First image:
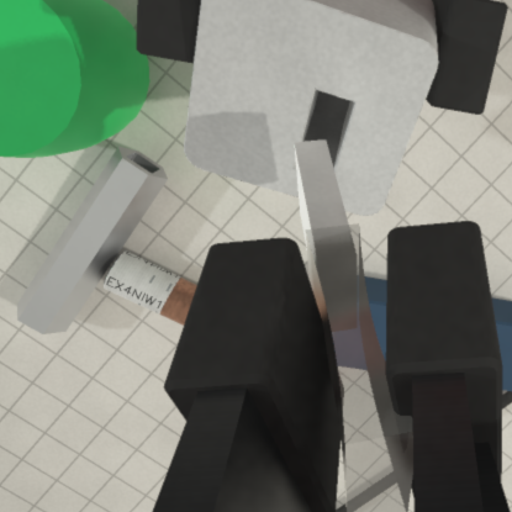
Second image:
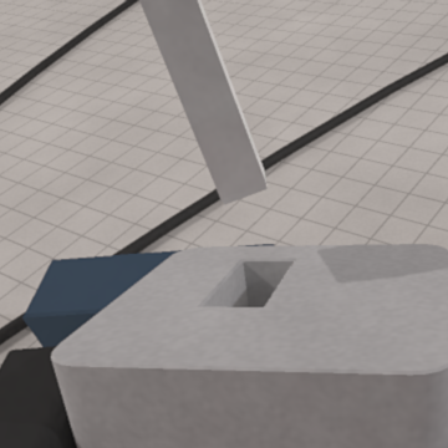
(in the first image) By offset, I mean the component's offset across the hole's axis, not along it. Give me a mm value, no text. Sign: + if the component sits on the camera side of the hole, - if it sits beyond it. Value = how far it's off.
-1.6

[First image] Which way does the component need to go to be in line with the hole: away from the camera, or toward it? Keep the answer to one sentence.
It needs to go toward the camera.

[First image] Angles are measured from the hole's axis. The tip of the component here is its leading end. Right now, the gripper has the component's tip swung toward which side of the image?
Left

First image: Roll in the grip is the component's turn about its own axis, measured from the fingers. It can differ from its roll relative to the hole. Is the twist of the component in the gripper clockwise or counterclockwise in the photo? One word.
clockwise

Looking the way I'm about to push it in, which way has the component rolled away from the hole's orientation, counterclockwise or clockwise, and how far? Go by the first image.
Counterclockwise, 16°.
